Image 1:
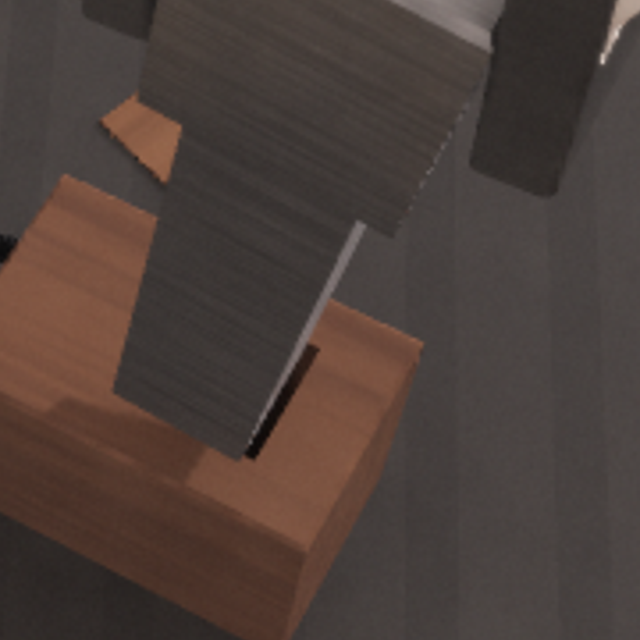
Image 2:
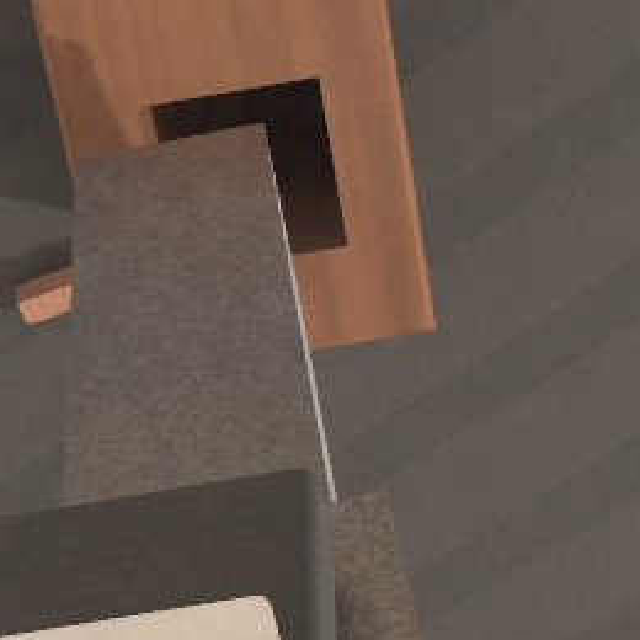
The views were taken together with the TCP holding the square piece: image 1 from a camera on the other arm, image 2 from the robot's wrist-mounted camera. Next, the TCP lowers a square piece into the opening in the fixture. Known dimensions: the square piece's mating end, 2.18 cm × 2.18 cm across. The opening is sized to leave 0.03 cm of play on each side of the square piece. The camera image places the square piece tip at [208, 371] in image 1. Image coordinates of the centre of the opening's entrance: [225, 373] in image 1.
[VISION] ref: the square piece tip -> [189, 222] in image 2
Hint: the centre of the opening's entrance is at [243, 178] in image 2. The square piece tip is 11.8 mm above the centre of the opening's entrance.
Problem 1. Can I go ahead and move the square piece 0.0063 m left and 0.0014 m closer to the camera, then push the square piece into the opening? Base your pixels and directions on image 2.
Not yet. That move goes the wrong way. Tilt the square piece's rear end 4 degrees left and 7 degrees closer to the camera, pivoting on its tip. Shift the square piece 0.0063 m right and 0.0014 m closer to the camera. Then slide it straight in.
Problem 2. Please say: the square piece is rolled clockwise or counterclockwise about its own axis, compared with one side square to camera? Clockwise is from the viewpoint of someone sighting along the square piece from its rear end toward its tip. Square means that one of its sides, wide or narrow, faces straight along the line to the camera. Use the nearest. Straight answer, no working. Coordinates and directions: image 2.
counterclockwise
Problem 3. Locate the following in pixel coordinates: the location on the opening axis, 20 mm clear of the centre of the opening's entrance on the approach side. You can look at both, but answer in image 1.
[231, 311]
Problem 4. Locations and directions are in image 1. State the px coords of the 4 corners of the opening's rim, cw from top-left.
[197, 289], [320, 348], [254, 461], [129, 399]
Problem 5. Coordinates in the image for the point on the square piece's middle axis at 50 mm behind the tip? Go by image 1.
[278, 190]
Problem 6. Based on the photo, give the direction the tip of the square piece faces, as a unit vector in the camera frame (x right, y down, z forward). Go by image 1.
[-0.10, 0.30, 0.95]
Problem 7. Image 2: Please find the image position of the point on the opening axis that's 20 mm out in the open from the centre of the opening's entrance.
[243, 240]
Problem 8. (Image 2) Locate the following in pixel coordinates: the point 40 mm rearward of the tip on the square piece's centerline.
[205, 422]
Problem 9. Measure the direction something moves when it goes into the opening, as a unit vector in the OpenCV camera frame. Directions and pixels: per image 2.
[-0.03, -0.39, 0.92]
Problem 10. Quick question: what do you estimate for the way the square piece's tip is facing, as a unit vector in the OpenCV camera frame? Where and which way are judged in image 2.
[-0.09, -0.49, 0.86]
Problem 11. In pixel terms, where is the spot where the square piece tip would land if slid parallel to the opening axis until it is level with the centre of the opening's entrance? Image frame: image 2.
[192, 187]
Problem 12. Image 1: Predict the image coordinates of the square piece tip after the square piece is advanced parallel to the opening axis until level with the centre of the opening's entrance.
[206, 405]
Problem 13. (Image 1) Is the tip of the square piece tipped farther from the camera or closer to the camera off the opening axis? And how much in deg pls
farther, 1 degree
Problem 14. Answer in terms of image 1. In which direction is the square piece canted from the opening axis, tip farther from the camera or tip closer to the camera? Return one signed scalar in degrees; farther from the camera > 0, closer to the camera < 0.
1
